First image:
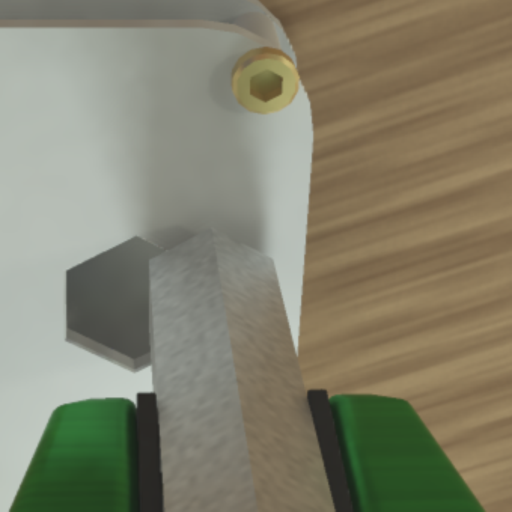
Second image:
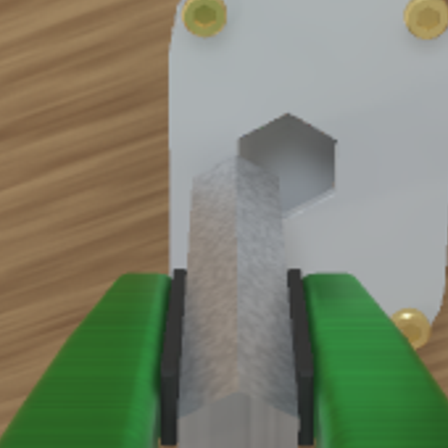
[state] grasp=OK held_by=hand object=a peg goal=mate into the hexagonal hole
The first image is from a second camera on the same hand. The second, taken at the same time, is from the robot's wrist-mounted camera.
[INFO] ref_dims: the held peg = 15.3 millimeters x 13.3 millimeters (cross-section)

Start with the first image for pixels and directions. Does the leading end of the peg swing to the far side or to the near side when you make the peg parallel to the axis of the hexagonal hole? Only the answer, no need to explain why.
Near side

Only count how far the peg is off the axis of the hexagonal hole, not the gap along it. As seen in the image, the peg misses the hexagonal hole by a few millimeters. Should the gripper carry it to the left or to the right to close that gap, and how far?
To the left, 8 mm

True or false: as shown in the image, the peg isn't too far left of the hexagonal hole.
True

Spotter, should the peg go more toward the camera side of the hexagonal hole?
No

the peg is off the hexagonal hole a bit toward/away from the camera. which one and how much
toward, 3 mm

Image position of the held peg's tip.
(210, 291)

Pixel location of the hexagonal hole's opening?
(135, 305)

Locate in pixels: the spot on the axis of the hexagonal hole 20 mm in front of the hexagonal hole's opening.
(140, 420)

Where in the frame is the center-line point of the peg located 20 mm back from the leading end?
(225, 392)

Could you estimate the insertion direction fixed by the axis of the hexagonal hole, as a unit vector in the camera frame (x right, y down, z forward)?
[-0.02, -0.44, 0.90]

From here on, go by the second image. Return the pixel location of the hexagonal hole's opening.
(286, 167)

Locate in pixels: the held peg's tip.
(235, 198)

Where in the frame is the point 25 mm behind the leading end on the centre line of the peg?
(236, 294)

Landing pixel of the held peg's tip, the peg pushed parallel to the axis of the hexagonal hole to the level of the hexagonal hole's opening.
(235, 190)

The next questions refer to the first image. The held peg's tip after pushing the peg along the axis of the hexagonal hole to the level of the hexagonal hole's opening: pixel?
(208, 275)
